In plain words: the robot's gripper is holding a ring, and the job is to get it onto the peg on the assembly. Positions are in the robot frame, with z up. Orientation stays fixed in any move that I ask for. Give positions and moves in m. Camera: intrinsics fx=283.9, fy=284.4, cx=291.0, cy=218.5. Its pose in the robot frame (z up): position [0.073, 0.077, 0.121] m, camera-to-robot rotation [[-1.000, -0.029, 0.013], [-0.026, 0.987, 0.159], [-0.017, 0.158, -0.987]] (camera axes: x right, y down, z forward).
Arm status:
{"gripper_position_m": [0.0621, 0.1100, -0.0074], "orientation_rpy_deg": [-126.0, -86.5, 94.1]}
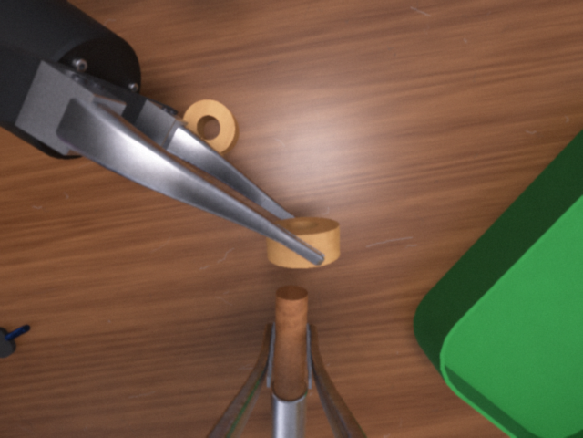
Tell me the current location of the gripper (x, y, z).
[0.0621, 0.1100, -0.0074]
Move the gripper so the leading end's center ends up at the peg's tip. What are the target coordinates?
[0.0671, 0.1269, -0.0027]
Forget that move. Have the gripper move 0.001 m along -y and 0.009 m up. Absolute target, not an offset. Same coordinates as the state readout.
[0.0621, 0.1090, 0.0016]
